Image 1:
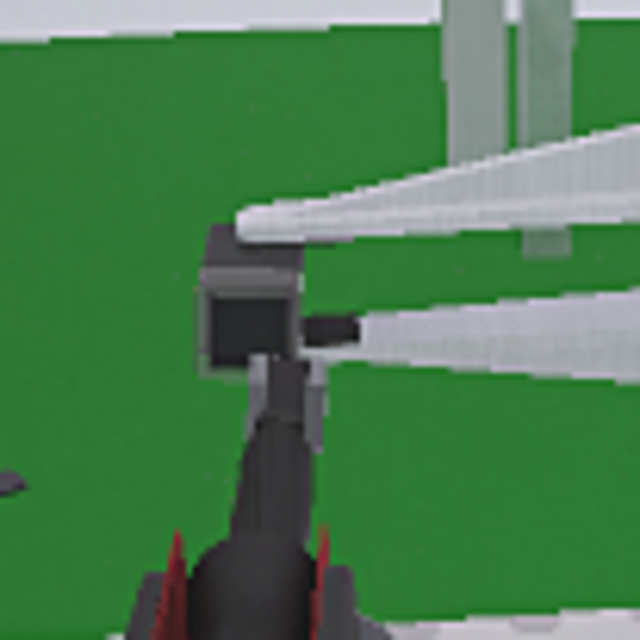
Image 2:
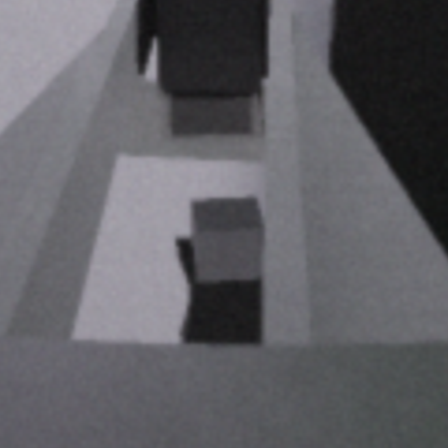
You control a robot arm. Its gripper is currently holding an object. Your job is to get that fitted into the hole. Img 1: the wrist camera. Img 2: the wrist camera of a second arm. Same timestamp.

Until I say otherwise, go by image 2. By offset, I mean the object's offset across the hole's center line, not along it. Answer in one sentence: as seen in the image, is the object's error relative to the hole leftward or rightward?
Its error is rightward.

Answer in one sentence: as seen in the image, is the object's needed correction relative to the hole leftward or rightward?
Its needed correction is leftward.

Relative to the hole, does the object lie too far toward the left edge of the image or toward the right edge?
It lies too far toward the right edge.

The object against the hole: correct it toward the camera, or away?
away
